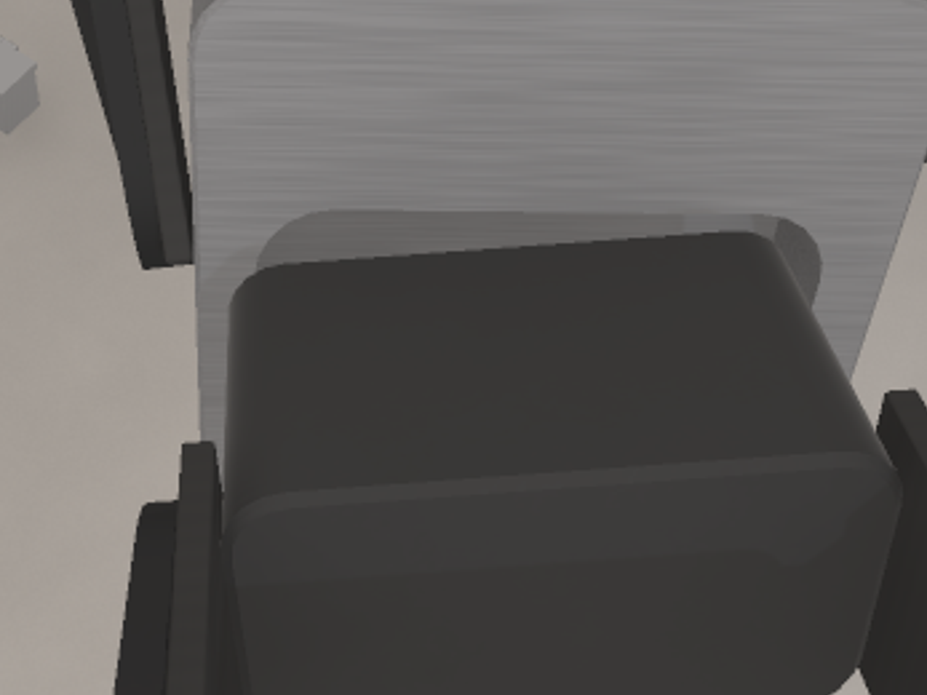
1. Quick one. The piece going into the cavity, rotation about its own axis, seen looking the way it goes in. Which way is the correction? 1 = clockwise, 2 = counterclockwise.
1
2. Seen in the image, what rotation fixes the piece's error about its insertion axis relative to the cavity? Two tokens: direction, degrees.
clockwise 6
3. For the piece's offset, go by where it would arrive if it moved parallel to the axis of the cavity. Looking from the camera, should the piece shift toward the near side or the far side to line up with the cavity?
Far side
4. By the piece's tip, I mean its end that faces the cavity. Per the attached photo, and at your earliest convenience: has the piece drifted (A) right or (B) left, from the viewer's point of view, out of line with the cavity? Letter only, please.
B
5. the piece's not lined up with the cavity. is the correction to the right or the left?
to the right
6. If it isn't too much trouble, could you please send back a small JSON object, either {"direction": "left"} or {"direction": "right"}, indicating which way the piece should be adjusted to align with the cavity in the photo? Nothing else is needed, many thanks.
{"direction": "right"}
